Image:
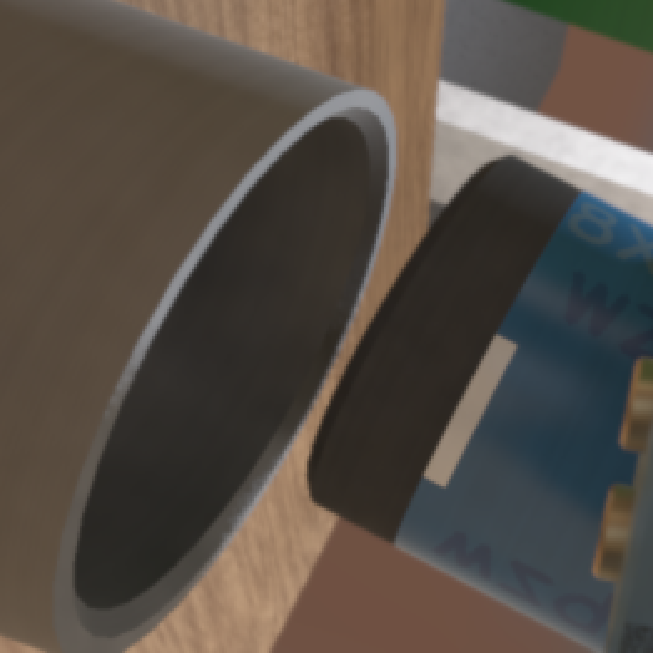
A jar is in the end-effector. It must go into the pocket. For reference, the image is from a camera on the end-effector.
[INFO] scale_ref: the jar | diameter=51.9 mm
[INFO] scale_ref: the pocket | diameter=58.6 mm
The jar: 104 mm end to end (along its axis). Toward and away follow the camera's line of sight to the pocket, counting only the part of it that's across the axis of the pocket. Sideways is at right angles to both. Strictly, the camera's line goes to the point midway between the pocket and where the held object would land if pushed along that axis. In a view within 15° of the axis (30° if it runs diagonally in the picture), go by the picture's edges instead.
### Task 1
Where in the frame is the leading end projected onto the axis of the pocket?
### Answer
(356, 379)
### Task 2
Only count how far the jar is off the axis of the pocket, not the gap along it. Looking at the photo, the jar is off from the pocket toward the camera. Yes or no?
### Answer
No
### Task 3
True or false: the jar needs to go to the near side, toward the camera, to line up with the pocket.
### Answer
True
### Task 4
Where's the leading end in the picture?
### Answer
(412, 311)
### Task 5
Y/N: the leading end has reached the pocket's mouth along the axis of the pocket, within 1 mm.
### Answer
No
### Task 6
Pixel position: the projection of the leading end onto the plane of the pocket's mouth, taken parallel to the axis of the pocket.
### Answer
(335, 284)
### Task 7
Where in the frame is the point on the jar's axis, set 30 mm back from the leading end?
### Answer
(600, 408)
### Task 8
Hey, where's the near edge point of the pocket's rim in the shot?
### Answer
(168, 327)
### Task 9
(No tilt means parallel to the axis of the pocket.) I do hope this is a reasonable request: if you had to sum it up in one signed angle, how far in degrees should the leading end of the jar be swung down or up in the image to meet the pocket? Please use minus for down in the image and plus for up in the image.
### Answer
-7°
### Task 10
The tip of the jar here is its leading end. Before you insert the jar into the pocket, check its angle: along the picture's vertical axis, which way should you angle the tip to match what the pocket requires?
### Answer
Down
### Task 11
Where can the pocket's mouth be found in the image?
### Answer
(268, 347)
